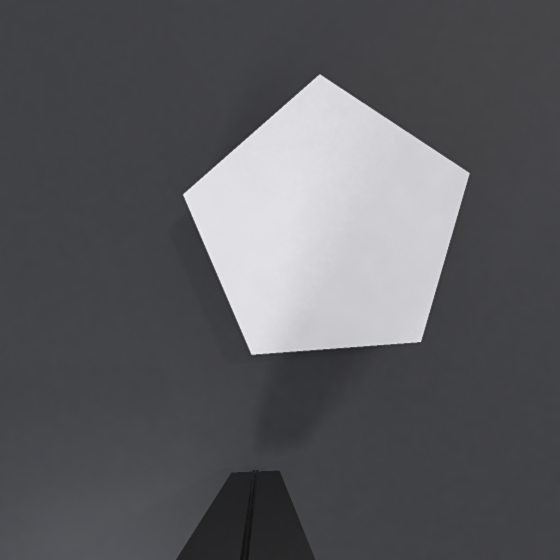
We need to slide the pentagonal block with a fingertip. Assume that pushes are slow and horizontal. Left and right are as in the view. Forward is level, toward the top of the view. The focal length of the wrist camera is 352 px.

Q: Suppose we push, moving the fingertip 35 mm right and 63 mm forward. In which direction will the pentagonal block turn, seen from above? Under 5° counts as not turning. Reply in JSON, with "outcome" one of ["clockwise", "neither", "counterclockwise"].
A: {"outcome": "counterclockwise"}

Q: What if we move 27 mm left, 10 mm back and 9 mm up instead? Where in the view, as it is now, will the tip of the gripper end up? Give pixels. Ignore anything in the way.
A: (166, 536)

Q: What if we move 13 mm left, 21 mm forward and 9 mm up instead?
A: (210, 439)
